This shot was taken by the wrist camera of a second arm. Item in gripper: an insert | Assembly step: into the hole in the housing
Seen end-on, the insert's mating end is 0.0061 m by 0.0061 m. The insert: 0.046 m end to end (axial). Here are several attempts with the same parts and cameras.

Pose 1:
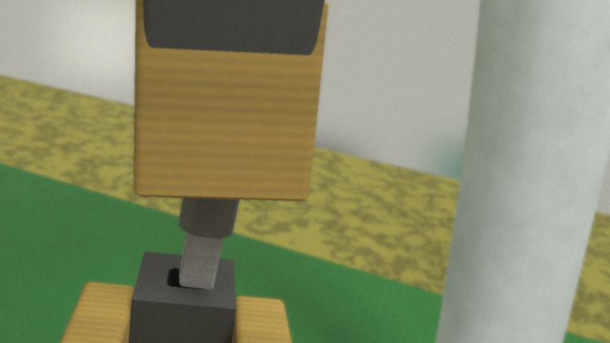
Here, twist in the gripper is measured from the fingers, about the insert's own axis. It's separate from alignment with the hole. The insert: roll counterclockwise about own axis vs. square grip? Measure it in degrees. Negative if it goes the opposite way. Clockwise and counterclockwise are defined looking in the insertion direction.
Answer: 0

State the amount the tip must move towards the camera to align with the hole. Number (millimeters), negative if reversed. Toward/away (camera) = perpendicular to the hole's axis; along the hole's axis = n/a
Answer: -4.3

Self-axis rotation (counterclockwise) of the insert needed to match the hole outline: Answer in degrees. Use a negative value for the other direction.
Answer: -3

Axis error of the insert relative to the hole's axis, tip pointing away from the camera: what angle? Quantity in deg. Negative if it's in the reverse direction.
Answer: +2

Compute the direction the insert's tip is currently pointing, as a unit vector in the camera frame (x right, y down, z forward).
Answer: [-0.18, 0.93, 0.33]

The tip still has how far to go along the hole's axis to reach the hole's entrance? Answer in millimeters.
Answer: 2.4 mm

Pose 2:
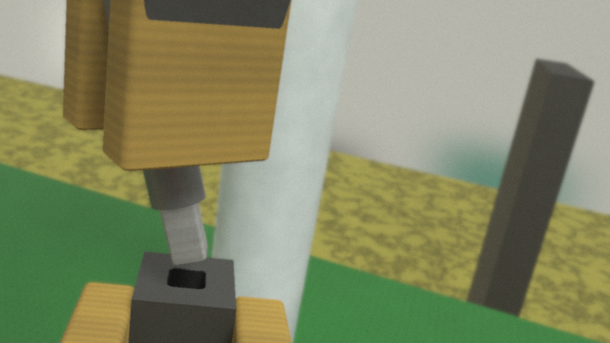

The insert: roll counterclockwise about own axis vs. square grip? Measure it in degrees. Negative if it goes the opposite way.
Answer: -30

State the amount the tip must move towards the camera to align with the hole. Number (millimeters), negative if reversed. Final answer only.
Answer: -3.7

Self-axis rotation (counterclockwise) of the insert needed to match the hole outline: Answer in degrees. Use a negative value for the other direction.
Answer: +1

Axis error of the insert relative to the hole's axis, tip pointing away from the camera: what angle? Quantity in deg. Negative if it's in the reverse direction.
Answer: -3

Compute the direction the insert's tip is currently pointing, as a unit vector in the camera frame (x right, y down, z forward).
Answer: [0.19, 0.95, 0.25]

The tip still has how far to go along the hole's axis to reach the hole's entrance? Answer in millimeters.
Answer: 6.6 mm

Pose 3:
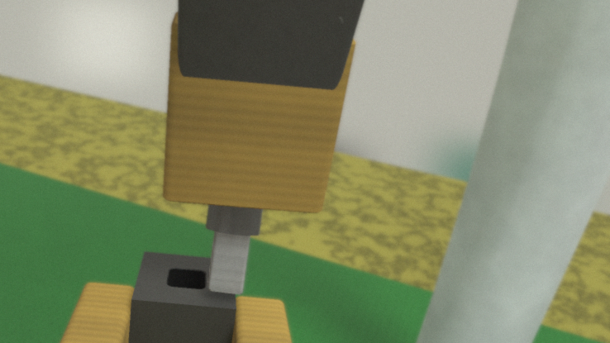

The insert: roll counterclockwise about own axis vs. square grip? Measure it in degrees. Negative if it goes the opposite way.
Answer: -1

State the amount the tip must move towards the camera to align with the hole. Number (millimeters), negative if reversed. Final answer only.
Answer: -5.1

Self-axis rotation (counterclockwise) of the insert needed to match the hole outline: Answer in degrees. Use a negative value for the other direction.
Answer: 0

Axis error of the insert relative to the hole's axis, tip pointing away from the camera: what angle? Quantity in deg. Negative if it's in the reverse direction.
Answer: -16

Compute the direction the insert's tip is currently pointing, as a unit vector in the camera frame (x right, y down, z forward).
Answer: [-0.13, 0.99, 0.03]

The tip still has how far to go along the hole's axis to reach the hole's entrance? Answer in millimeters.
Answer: 1.7 mm

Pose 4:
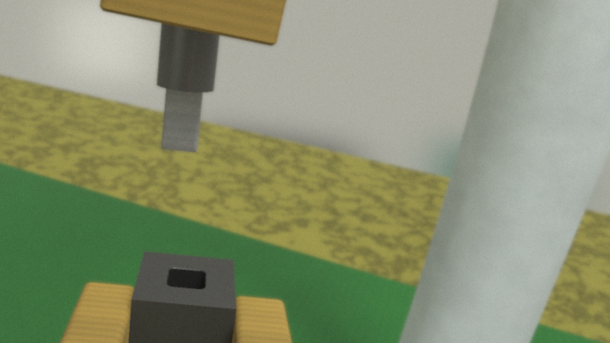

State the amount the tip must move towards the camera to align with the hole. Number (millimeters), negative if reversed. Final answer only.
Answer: -0.1

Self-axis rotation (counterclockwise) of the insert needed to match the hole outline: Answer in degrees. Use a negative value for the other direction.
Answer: 0

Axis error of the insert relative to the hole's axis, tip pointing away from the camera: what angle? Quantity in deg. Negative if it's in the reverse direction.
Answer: 0

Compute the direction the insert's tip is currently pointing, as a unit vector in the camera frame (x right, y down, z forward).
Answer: [-0.11, 0.95, 0.30]

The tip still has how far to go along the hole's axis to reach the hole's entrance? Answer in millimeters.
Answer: 25.7 mm

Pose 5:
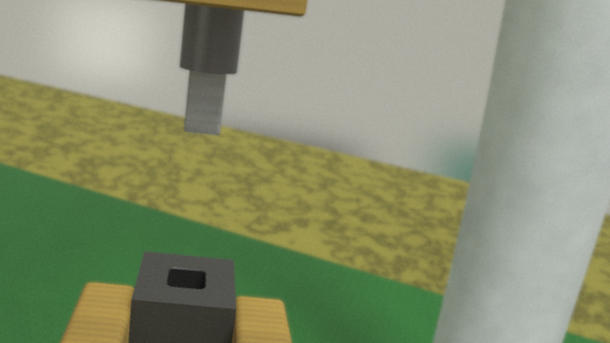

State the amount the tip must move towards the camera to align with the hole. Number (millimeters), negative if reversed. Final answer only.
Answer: 0.0

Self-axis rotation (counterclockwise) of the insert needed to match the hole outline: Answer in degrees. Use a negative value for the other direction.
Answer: 0

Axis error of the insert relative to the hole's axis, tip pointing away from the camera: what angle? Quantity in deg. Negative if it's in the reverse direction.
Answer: 0

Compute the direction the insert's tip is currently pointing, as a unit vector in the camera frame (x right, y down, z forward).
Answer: [-0.11, 0.95, 0.30]

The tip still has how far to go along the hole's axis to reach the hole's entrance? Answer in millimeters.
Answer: 29.1 mm

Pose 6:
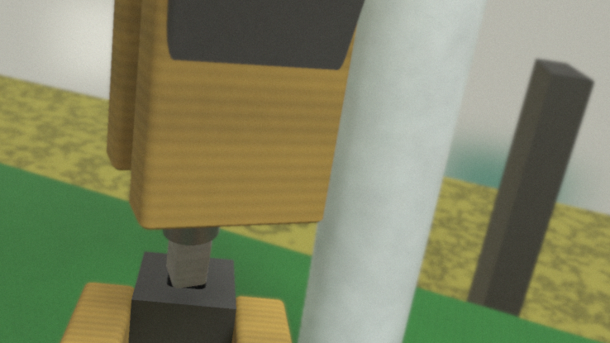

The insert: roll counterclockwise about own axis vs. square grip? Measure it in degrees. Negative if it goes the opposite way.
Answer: 0

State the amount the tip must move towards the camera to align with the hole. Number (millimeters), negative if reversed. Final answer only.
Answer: -4.8

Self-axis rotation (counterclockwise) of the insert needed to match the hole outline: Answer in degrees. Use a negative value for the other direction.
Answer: -19

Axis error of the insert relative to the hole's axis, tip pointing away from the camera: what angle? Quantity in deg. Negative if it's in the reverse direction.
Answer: +15

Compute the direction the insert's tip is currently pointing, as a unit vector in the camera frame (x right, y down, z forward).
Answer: [-0.12, 0.83, 0.54]

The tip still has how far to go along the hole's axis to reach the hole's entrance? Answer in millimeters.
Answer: 3.4 mm

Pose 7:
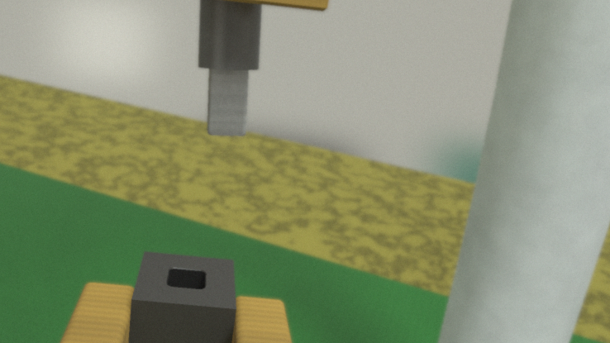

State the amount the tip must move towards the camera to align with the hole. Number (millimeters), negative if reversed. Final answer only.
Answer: -5.5

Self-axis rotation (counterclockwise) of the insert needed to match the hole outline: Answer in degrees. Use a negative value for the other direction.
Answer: -2

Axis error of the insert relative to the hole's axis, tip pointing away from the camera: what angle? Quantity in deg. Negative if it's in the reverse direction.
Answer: -5

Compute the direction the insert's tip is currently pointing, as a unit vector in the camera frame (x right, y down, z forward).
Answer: [-0.04, 0.98, 0.21]

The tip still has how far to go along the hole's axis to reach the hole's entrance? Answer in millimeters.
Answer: 30.4 mm

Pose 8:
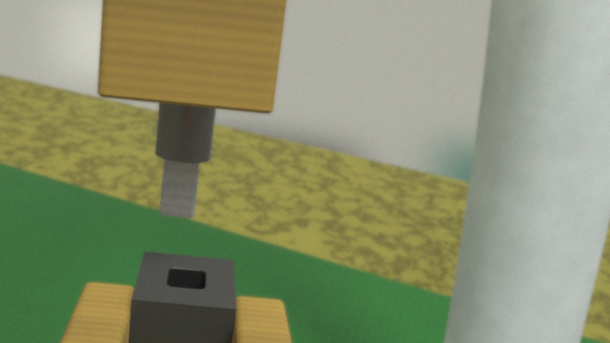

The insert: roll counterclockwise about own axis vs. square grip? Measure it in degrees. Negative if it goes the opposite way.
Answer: 0

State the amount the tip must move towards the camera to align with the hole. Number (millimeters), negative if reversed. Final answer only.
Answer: 0.0

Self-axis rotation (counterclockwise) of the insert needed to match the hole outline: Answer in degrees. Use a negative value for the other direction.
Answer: 0

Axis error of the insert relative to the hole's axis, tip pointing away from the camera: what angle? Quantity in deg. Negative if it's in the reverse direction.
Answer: 0

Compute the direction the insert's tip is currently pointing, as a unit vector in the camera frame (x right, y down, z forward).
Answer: [-0.11, 0.95, 0.30]

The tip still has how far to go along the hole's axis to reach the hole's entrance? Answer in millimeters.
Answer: 13.6 mm
